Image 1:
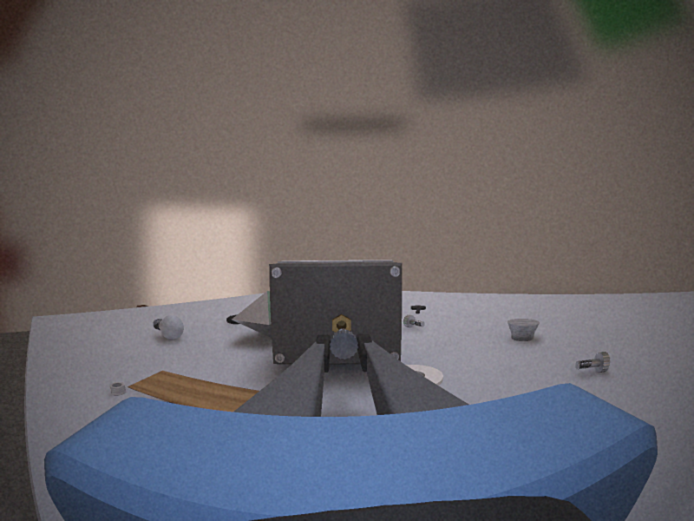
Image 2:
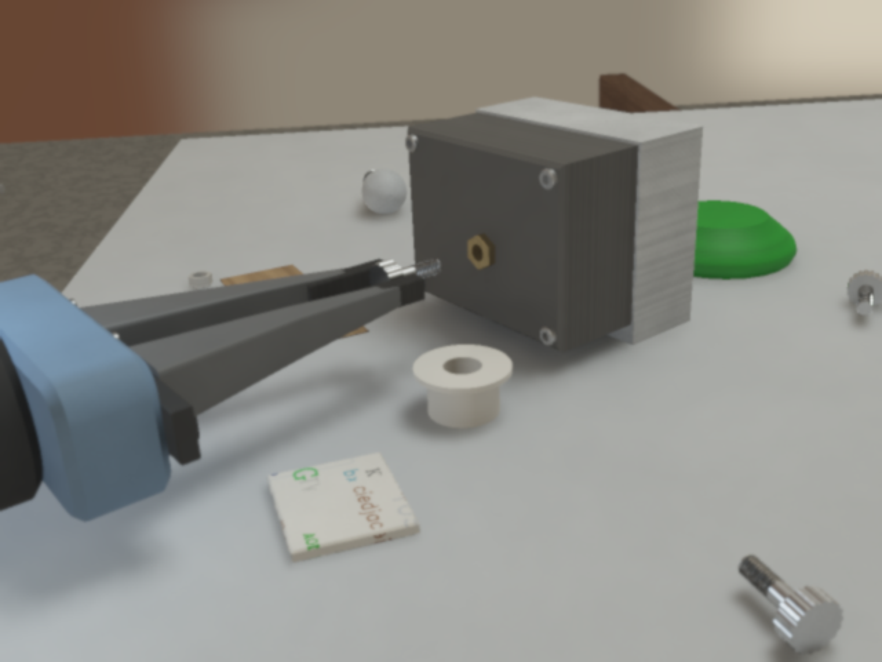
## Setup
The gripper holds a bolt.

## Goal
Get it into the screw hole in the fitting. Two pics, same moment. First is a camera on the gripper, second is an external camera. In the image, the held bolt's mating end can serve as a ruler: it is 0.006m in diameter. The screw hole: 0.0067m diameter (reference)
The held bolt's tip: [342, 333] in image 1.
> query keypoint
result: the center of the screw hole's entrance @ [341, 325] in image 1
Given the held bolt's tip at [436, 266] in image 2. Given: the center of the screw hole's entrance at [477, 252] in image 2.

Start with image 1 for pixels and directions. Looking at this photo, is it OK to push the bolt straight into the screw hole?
Yes. It's lined up and straight, so slide it straight in.
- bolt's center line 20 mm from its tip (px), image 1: [343, 343]
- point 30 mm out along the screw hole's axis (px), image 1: [342, 338]
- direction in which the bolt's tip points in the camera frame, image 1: [-0.04, 0.00, 1.00]
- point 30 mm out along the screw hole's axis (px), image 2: [413, 272]
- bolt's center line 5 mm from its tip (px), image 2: [425, 269]
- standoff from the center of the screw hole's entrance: 19.6 mm
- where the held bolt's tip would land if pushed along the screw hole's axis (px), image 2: [477, 253]
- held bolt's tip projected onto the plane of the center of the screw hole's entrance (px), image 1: [342, 325]
